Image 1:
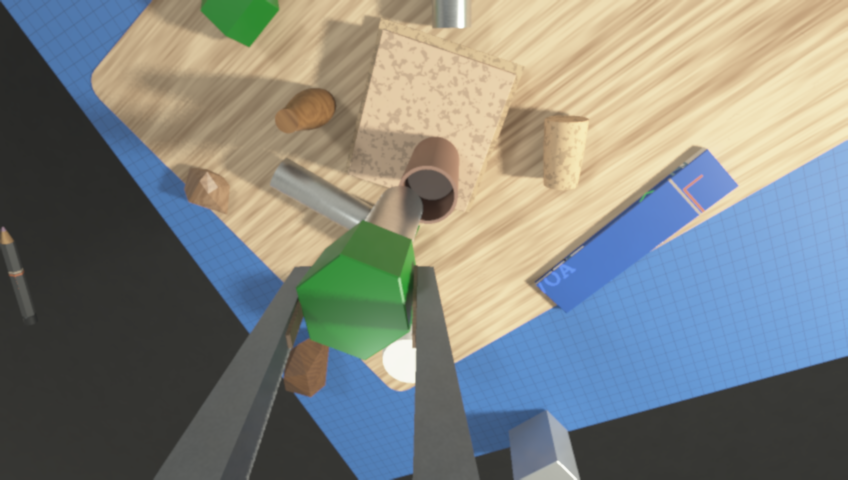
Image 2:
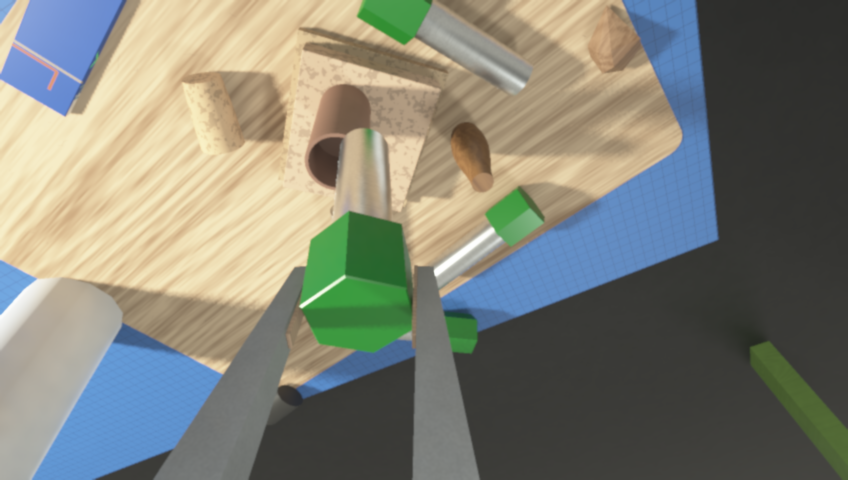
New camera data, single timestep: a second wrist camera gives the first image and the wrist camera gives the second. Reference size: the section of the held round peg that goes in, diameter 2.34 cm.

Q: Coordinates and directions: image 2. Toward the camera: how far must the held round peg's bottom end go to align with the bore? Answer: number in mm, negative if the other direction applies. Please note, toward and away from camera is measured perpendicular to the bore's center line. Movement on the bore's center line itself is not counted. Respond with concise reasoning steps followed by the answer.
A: Image 2: tip at (364, 150), bore at (337, 163)
Image 1: tip at (400, 207), bore at (427, 195)
Let g be the gap along the axis, d the offset away from image 2's camera, and s the offset to the right in image 2
s ≈ 12.6 mm
In image 2 it looks -8.3 mm out along the axis: 0.47 g + 0.88 d - 0.05 s = -8.3
In image 1 it looks 9.2 mm out along the axis: 0.33 g - 0.94 d + 0.02 s = 9.2
Solving: g = 0.9 mm, d = -9.2 mm
=> -9.2
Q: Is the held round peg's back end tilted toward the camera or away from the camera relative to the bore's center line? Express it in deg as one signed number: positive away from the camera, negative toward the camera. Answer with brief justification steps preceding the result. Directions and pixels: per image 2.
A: If it were straight, the held round peg would be seen about 26° from end-on
It's seen about 29° from end-on
Its back end leans 29 - 26 = 3° away from the camera, so its tip points toward the camera
=> 3
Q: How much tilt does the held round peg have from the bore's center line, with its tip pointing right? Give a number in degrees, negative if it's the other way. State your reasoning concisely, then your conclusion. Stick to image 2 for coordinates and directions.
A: Tip at (364, 150)
50 mm back along its center line: (363, 212)
If it were straight, that would be at (361, 206)
The difference has a component of 2.1 px right
At about 2.54 px/mm, that's 2.1 / 2.54 = 0.8 mm
Its back end leans asin(0.8 / 50) = 1° that way, so its tip points left
=> -1
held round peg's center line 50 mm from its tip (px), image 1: (383, 243)
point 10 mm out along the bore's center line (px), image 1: (425, 202)
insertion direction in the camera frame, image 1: [0.08, -0.41, 0.91]
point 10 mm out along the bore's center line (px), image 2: (335, 173)
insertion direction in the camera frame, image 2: [-0.08, -0.60, 0.79]
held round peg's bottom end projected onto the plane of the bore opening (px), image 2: (364, 149)
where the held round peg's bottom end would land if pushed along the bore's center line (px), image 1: (400, 207)
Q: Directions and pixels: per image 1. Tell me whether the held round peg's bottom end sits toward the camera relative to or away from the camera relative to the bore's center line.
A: away
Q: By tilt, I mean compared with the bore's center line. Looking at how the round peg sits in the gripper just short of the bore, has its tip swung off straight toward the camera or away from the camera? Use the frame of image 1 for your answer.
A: Its tip has swung 3° away from the camera.
